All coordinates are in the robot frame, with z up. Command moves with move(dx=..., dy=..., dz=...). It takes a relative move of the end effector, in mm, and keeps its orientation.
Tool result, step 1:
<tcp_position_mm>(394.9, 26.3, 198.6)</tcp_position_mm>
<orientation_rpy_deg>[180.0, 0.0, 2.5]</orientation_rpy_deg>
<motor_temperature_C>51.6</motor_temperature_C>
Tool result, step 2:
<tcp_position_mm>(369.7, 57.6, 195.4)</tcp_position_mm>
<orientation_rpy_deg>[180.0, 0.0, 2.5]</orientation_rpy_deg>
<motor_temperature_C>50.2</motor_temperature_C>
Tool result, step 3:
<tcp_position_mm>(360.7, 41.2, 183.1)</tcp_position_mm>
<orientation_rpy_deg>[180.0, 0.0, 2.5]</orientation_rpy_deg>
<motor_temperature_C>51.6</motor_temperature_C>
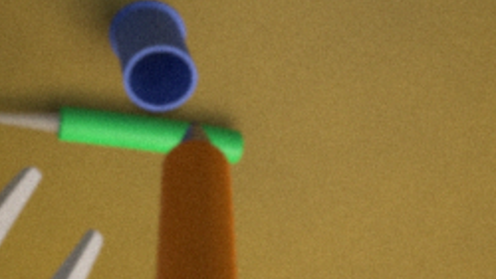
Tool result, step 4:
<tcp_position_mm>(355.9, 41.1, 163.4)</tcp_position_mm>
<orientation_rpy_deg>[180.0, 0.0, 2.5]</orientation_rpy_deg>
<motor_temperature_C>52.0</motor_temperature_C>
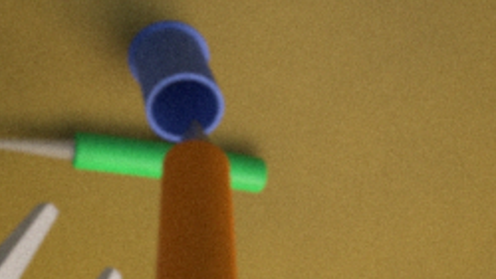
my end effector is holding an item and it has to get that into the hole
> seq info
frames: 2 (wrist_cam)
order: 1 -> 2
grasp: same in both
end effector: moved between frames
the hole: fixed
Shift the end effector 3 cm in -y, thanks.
move(dx=0.0, dy=-30.0, dz=0.0)
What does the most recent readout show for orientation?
[180.0, 0.0, 2.5]
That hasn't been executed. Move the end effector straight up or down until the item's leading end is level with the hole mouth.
move(dx=0.0, dy=0.0, dz=-12.4)
